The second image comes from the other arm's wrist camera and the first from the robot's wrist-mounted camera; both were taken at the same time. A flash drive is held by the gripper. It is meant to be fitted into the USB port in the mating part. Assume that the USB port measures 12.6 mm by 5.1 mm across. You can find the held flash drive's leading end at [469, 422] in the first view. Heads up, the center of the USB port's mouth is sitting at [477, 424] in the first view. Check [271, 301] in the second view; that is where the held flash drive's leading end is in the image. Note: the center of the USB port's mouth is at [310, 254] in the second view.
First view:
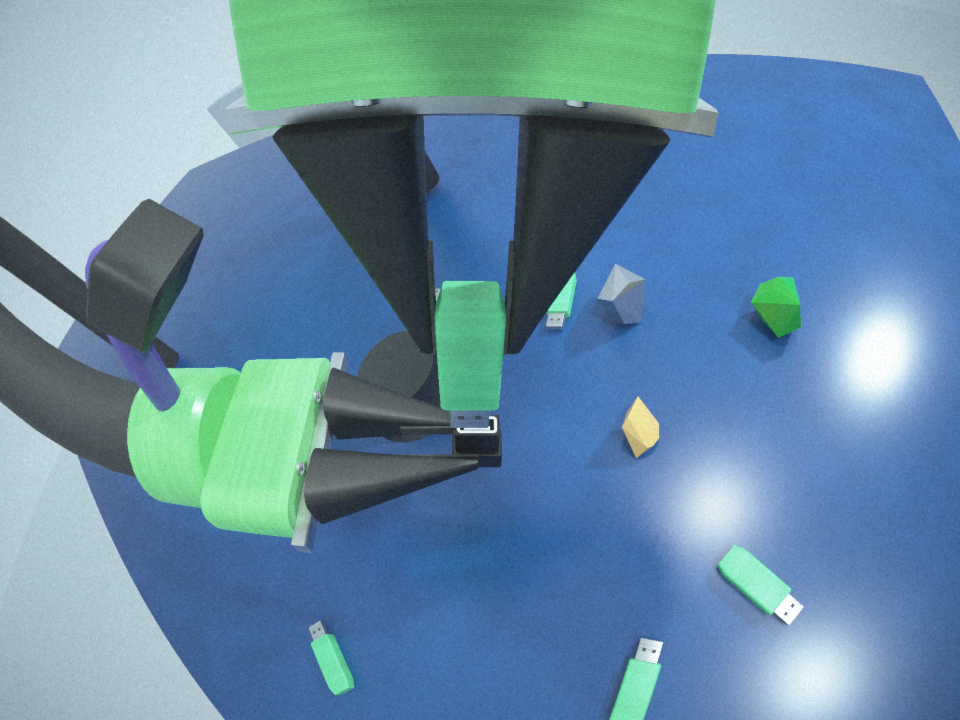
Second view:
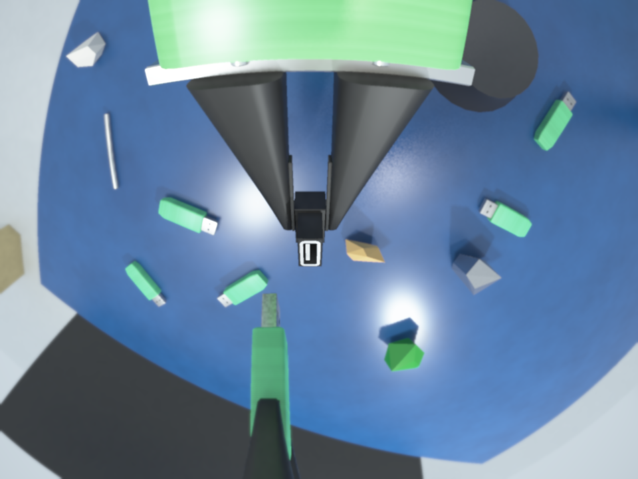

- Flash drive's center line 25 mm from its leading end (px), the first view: [469, 370]
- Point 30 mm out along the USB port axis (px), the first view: [477, 374]
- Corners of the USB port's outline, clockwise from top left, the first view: [460, 418], [494, 418], [494, 430], [459, 430]
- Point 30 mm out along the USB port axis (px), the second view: [310, 330]
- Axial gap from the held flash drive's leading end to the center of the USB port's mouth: 21.2 mm
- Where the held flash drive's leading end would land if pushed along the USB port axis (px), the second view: [275, 249]
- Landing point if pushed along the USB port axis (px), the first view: [470, 454]

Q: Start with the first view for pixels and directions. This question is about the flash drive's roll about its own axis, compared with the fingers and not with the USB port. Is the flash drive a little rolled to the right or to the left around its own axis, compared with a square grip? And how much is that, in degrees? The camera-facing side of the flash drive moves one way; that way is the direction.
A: 0 degrees

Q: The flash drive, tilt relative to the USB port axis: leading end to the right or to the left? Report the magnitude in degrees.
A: 1 degree left

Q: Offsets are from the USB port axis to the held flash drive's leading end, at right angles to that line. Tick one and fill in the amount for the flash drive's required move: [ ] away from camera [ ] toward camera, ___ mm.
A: Away from camera, 12.3 mm

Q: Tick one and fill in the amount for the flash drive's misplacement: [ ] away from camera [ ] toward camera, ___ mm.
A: Toward camera, 12.3 mm

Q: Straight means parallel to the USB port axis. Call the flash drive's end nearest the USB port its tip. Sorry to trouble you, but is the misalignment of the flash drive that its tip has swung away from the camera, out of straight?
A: No

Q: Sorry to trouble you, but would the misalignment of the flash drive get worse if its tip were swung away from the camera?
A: No
